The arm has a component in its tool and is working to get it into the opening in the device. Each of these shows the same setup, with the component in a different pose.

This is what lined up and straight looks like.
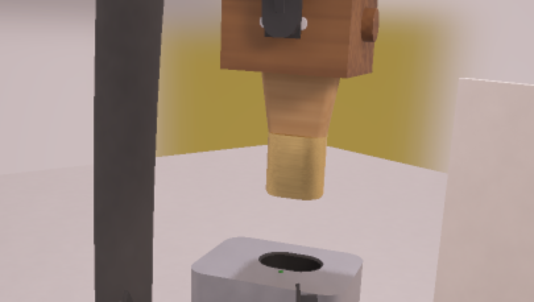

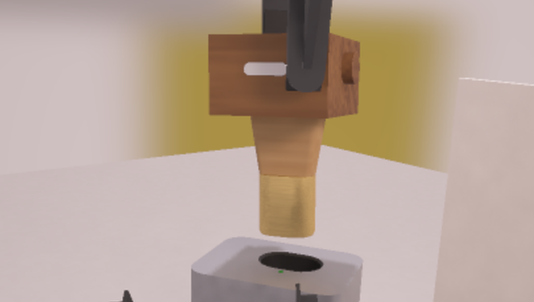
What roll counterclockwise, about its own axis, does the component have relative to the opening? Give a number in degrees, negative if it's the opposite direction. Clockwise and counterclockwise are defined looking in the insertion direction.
-2
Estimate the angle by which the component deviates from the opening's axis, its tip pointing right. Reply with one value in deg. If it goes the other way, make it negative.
2
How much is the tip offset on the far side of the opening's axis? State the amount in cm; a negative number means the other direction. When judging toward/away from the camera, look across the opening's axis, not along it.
0.3
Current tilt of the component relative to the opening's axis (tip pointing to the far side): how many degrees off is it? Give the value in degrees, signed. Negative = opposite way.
-5
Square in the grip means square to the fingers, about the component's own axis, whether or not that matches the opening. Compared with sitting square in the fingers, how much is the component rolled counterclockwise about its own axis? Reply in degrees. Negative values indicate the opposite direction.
-30
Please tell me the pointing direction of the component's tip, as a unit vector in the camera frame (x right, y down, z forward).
[-0.01, 0.99, 0.16]
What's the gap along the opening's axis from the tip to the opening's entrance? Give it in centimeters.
1.1 cm

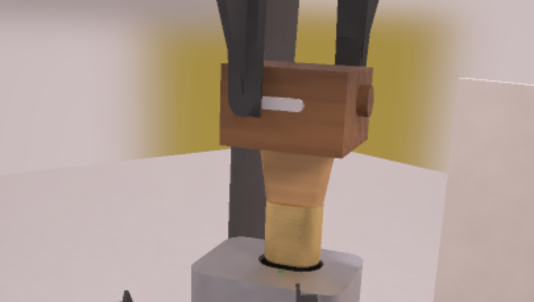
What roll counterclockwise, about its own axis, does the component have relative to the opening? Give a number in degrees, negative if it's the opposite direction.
0
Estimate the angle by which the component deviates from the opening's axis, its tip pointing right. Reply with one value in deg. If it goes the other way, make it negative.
0
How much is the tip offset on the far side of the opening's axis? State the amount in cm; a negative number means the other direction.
0.0
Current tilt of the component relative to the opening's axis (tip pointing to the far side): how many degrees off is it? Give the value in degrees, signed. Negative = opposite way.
0
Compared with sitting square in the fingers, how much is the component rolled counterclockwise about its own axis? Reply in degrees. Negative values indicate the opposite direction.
24
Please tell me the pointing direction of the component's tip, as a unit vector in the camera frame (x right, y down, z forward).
[-0.05, 0.97, 0.24]
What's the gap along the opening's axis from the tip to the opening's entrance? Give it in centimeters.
0.1 cm

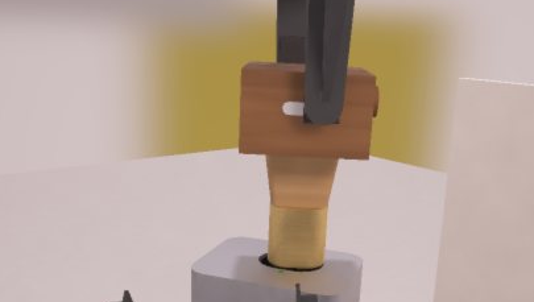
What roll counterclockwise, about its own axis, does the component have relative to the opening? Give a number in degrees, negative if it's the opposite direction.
18
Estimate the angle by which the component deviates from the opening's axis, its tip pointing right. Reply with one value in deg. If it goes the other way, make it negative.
0
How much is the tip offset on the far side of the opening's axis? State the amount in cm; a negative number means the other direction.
-0.1
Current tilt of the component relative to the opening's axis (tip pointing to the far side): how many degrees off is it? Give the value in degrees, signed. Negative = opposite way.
1
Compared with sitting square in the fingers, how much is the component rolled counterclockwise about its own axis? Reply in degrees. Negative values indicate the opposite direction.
-11
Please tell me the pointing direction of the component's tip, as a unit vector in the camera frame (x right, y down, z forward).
[-0.06, 0.97, 0.25]
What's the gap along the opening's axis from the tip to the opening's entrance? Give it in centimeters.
0.1 cm

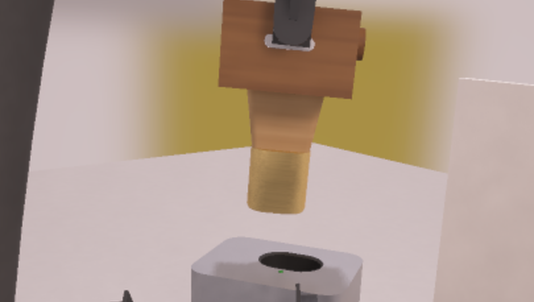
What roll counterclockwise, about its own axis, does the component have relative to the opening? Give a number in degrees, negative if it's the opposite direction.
17
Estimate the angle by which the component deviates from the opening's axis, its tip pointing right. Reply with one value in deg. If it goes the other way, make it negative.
-2
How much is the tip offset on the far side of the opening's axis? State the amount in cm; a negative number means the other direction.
-0.1
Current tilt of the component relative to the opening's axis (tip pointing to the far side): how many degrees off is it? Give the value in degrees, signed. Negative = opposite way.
1
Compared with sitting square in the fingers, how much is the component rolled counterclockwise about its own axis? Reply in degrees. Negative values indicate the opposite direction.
-1
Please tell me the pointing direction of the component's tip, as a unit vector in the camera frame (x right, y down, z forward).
[-0.09, 0.96, 0.25]
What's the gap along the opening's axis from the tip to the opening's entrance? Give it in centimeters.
2.3 cm

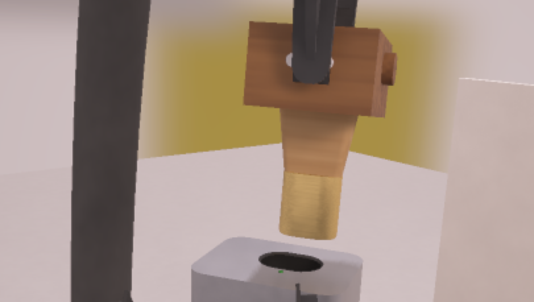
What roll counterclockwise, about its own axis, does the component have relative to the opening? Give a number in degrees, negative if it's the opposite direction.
3
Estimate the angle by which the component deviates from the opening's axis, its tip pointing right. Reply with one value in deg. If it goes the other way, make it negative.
-2
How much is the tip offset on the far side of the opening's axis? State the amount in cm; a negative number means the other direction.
-0.6
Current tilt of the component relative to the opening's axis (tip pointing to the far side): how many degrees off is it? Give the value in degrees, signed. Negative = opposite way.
-7
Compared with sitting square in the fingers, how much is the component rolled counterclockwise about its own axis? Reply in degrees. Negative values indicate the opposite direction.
-3
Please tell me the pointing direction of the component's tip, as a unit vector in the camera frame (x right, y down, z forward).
[-0.09, 0.99, 0.12]
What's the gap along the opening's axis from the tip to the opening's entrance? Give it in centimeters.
1.4 cm

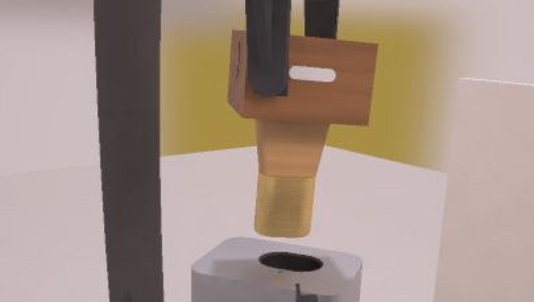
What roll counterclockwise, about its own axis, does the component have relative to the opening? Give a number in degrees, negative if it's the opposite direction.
30
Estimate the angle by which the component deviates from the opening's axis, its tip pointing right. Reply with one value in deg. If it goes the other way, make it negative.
-2
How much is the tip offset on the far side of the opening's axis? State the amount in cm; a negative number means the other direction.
0.2
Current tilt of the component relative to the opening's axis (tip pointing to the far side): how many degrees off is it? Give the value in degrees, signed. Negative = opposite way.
-1
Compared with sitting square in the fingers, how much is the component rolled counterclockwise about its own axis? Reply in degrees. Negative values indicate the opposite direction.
30
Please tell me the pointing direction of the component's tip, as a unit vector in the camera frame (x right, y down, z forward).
[-0.10, 0.97, 0.23]
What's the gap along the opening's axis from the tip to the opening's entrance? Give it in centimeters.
1.2 cm

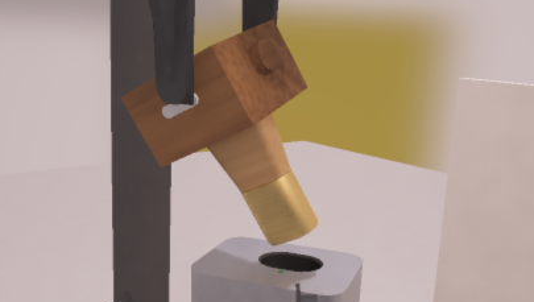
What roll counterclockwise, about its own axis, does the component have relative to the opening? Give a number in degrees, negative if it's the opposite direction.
-10
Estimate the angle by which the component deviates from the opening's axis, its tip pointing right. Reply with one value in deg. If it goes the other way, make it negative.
30
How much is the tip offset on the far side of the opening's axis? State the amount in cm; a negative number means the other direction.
-0.3
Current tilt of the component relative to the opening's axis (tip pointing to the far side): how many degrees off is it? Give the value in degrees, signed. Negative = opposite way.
0
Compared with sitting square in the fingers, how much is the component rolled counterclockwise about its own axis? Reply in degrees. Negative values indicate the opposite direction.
-3
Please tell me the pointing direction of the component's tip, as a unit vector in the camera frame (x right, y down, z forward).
[0.46, 0.87, 0.21]
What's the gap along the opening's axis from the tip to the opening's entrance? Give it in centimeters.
1.3 cm
